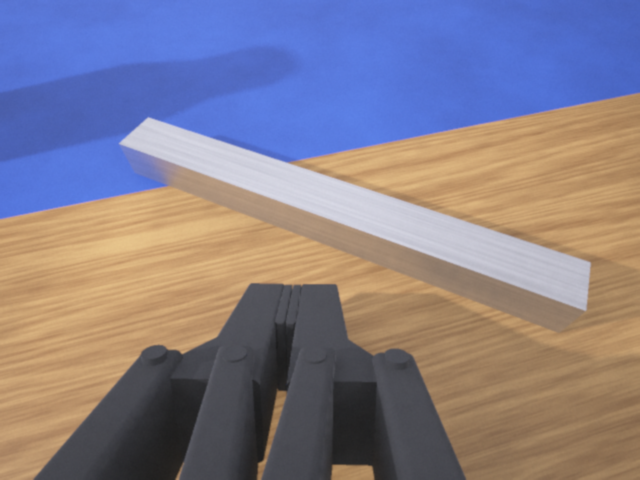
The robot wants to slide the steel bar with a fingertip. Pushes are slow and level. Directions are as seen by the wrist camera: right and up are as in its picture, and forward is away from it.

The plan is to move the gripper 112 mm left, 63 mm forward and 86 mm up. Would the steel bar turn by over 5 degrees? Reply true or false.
false

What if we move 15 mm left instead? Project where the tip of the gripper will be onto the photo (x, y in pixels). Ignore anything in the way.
(241, 315)
